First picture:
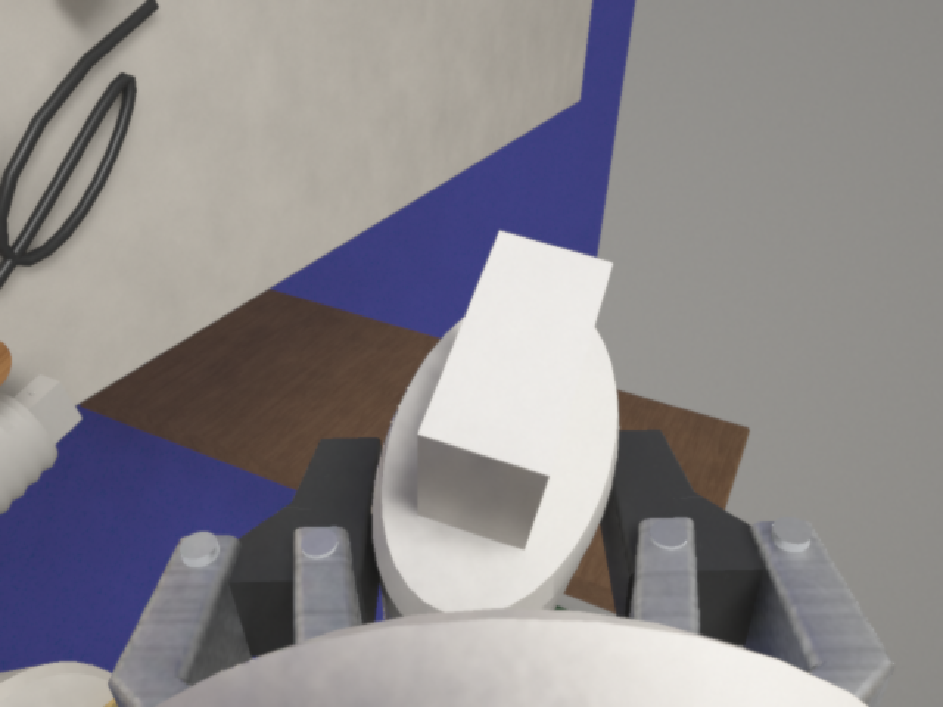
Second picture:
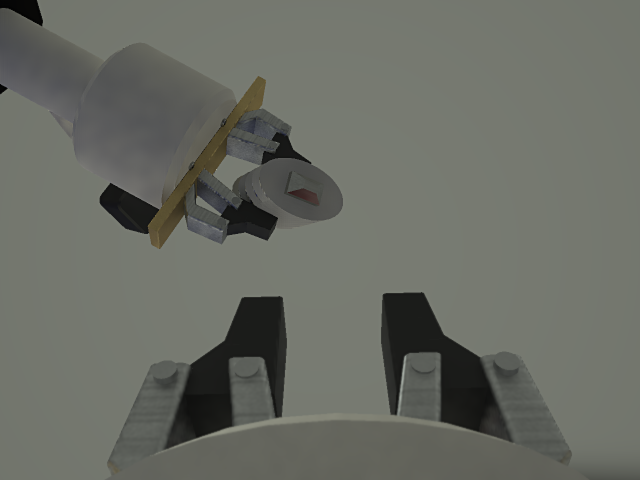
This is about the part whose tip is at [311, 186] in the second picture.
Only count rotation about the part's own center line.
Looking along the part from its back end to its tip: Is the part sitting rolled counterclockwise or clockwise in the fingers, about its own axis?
clockwise

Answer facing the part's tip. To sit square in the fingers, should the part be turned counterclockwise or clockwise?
clockwise

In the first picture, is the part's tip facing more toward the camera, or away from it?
away

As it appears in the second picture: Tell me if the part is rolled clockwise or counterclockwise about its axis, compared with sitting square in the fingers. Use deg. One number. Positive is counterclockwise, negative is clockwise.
19

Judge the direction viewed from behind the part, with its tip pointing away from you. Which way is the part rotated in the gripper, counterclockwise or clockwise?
clockwise
